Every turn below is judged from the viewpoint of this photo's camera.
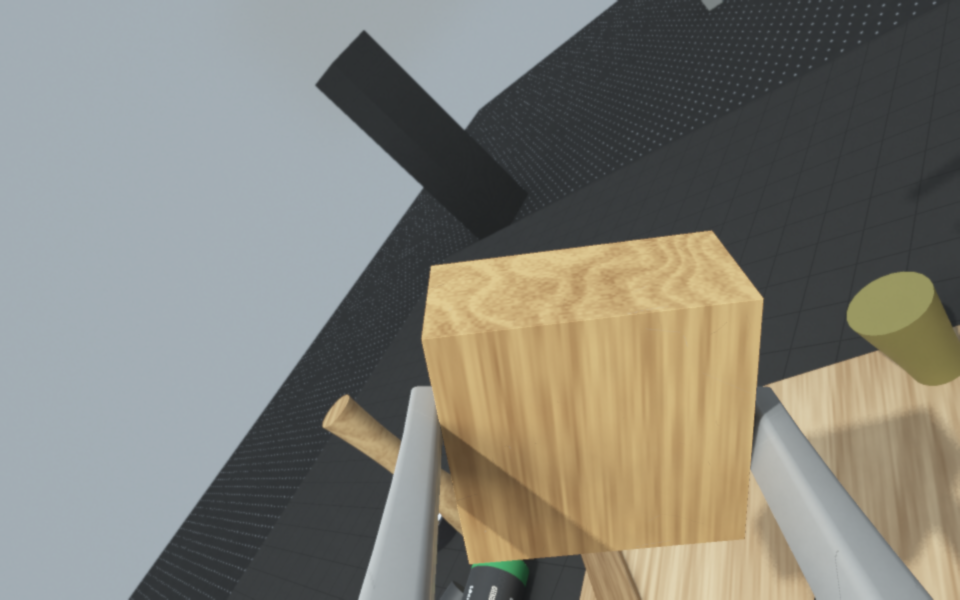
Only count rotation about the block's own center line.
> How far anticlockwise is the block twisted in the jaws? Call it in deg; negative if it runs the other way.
+8
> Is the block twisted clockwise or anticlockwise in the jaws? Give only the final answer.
anticlockwise
